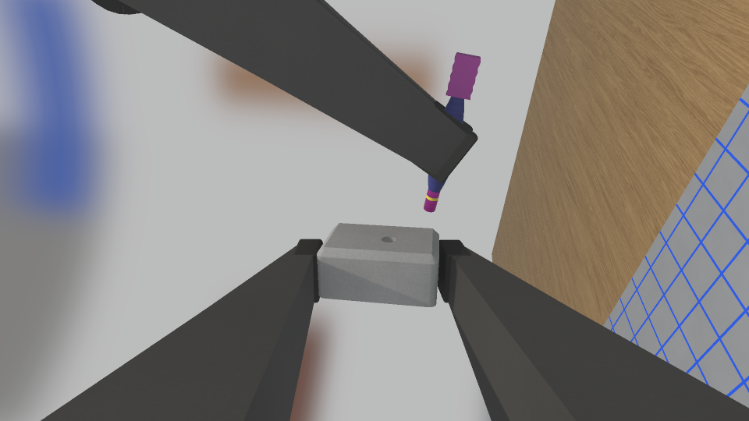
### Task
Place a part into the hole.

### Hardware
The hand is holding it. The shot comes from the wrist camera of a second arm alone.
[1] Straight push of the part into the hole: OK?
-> No. Swing the part's tail end 9 deg left and 14 deg away from the camera, pivoting on its tip. Move the part 13.9 mm left and 15.8 mm towards the camera. Then slide it straight in.
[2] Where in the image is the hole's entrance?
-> (388, 239)
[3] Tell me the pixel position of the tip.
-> (429, 209)
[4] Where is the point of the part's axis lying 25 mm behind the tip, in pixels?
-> (445, 147)
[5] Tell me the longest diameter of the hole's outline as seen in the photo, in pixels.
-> 15
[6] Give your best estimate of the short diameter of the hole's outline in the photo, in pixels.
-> 6
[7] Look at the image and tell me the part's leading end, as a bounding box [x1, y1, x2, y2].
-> [423, 205, 435, 212]
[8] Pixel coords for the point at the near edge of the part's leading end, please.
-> (429, 212)
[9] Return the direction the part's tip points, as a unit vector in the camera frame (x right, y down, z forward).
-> [-0.14, 0.82, 0.55]
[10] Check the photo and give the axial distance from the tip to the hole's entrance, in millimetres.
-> 5.9
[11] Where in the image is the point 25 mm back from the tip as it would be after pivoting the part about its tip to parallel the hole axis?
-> (432, 141)
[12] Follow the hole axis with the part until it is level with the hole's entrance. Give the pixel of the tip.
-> (428, 224)
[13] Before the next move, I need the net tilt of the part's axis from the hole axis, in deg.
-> 16
